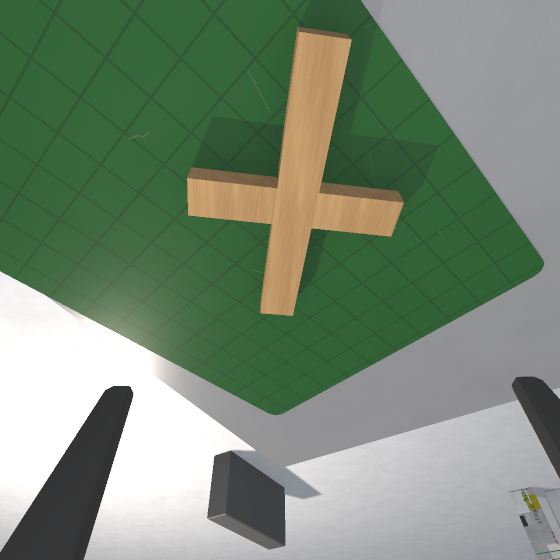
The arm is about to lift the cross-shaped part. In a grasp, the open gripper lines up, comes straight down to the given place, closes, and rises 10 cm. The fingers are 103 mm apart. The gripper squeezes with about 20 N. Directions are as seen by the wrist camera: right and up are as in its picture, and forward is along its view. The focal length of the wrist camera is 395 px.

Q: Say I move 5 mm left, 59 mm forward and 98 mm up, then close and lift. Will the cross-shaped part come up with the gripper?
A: Yes

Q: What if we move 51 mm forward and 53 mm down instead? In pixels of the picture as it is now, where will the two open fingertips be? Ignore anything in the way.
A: (179, 486) and (438, 480)

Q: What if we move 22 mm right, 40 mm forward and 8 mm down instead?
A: (230, 381) and (509, 375)
